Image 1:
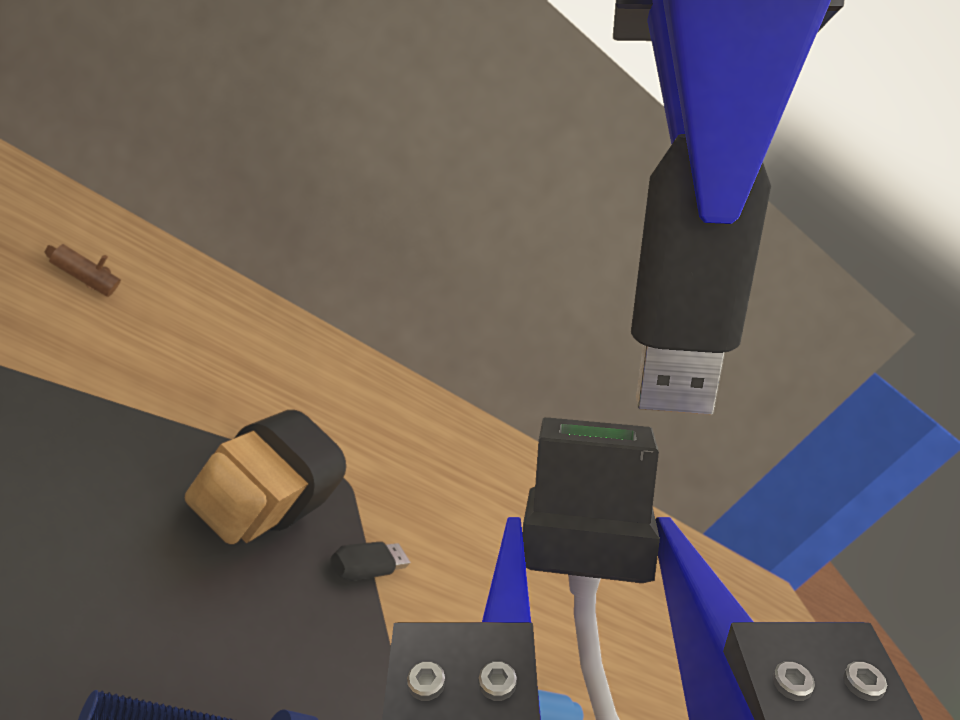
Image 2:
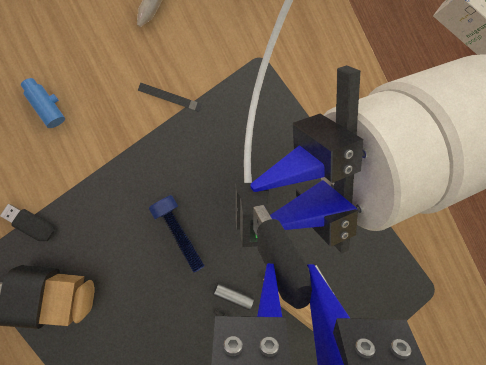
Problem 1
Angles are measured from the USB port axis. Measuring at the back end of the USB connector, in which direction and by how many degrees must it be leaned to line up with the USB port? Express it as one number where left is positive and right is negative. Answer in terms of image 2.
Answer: +12°
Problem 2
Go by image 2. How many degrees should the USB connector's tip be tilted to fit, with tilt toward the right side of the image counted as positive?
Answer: 12°
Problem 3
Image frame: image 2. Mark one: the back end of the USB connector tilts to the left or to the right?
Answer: right
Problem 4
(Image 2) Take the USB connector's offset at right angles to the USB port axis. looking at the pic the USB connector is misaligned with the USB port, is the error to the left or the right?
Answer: to the right
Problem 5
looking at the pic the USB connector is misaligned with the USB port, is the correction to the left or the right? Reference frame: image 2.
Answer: to the left
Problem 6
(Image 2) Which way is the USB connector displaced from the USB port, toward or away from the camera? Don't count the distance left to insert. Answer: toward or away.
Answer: toward
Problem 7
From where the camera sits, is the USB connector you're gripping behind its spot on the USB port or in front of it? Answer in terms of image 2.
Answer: In front
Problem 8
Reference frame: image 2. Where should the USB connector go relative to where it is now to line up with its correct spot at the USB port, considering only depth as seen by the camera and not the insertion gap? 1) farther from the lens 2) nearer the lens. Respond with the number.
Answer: 1
